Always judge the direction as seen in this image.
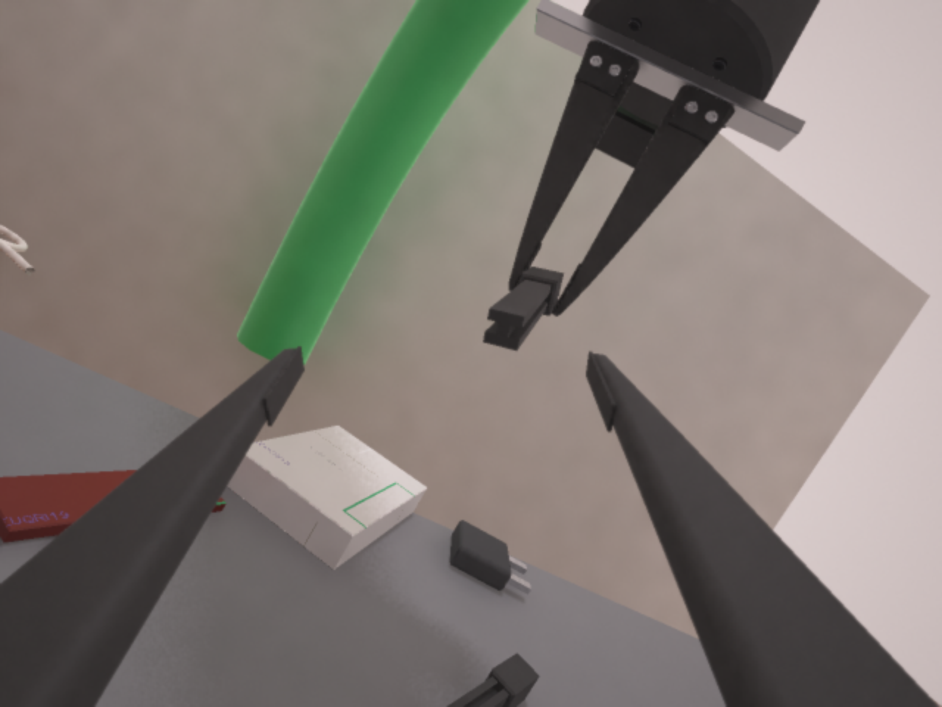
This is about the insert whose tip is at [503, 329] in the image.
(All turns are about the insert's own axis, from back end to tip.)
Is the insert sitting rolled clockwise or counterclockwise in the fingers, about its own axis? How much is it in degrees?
16° counterclockwise
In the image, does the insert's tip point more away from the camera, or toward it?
toward
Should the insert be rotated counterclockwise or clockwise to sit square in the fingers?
clockwise
